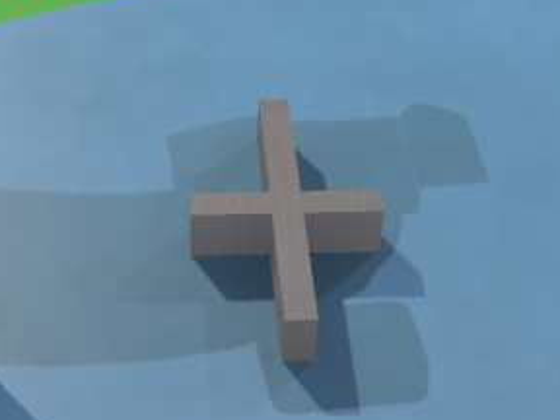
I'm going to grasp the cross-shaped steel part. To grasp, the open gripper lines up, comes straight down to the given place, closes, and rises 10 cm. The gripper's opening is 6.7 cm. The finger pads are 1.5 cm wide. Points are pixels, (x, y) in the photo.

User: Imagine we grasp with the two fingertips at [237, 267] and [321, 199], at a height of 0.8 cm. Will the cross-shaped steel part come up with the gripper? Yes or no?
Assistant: Yes
